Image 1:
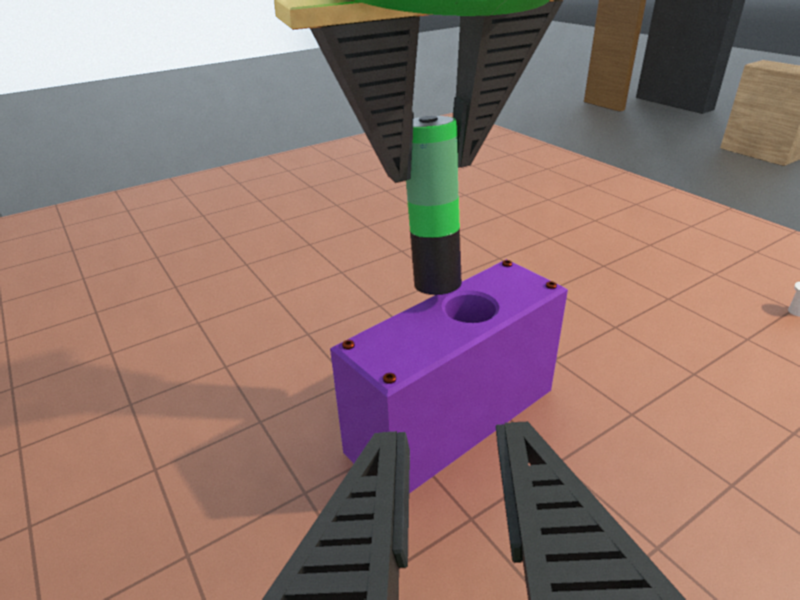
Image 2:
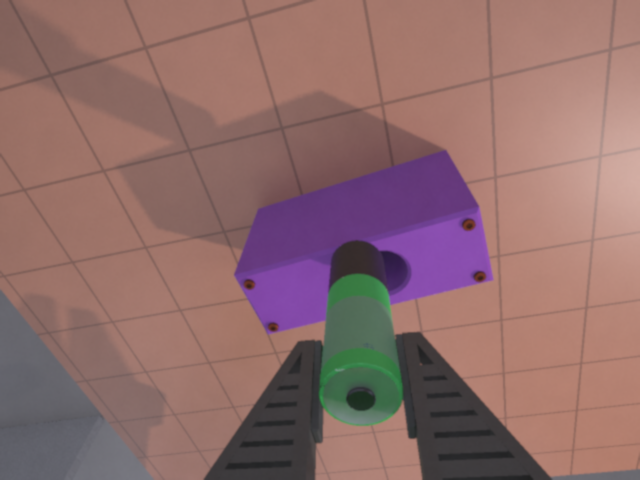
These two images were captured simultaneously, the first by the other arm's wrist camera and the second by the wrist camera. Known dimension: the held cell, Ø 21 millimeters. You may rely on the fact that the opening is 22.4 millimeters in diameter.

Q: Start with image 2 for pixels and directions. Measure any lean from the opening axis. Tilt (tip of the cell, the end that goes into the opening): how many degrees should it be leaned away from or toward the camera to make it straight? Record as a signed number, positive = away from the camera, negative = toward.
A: -7°
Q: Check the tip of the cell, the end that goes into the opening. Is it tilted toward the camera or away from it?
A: Away from it
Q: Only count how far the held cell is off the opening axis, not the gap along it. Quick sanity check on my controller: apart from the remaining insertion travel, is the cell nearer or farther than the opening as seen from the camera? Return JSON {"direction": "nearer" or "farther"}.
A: {"direction": "nearer"}
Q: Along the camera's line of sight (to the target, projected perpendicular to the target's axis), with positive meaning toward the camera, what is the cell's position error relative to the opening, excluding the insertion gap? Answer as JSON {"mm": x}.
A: {"mm": 11.8}
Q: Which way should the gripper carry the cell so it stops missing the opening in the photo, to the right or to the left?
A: It should carry it to the right.
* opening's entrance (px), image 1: (470, 306)
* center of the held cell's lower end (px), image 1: (437, 284)
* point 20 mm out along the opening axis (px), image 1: (472, 266)
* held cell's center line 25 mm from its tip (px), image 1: (434, 231)
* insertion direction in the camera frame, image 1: [0.03, 0.83, 0.56]
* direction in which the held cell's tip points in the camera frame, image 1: [0.08, 0.88, 0.47]
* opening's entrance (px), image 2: (381, 274)
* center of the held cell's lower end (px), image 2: (357, 263)
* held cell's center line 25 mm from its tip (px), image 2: (358, 298)
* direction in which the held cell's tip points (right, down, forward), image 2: [0.07, -0.43, 0.90]
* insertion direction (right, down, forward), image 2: [0.05, -0.53, 0.85]
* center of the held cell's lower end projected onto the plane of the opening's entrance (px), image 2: (356, 252)
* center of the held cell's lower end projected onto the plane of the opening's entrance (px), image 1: (437, 299)
